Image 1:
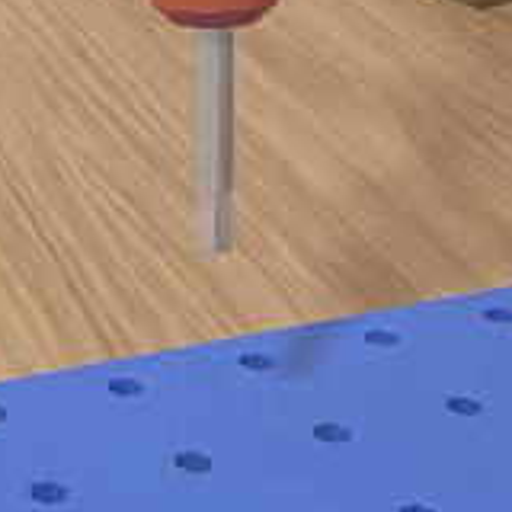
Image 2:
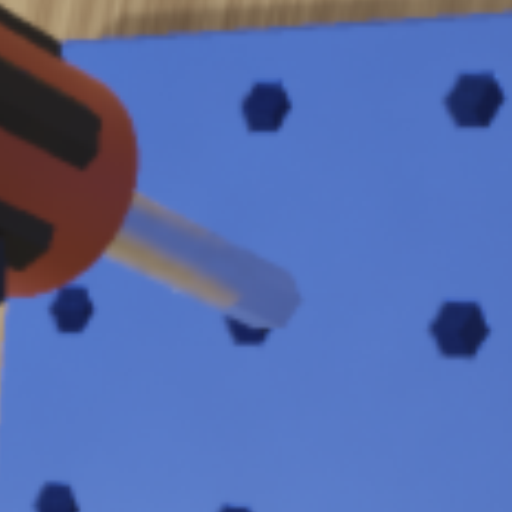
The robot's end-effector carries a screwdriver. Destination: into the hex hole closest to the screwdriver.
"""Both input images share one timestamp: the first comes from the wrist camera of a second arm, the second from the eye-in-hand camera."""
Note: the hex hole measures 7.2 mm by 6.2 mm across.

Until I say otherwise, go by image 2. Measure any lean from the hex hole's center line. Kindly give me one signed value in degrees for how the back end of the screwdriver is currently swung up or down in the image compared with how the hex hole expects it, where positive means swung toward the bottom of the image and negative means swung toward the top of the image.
-10°
